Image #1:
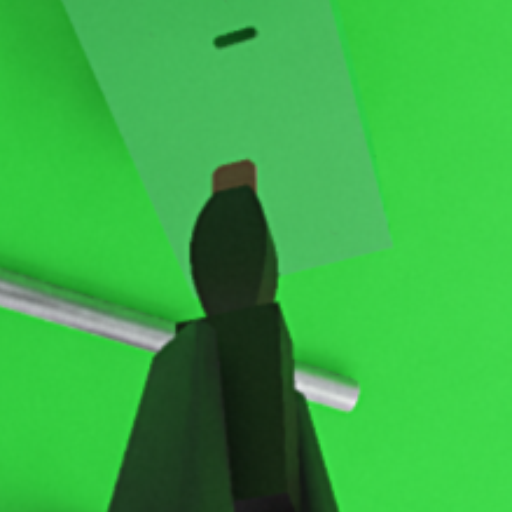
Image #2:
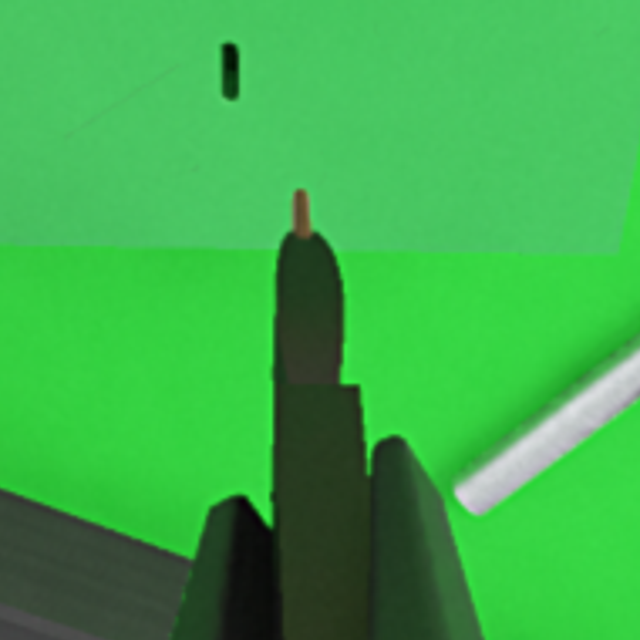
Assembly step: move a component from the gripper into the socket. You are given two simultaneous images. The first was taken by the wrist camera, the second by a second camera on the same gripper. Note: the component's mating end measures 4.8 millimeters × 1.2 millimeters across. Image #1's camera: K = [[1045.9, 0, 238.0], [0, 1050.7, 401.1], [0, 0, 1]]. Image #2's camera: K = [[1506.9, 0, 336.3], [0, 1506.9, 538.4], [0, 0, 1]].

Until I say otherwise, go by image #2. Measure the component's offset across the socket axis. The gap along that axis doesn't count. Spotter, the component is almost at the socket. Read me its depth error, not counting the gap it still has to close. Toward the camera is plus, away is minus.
-1.8 mm
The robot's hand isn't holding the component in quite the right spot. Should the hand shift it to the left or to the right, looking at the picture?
It should shift it to the left.
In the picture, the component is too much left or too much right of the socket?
Too much right
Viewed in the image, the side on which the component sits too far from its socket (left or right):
Right
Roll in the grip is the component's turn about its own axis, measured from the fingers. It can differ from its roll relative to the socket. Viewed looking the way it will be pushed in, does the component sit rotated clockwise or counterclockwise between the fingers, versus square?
clockwise
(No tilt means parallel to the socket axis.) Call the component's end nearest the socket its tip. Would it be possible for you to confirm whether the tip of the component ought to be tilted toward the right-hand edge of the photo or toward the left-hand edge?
It ought to be tilted toward the right-hand edge.
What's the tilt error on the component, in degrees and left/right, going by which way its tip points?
2° left
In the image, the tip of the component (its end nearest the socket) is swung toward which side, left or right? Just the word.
left
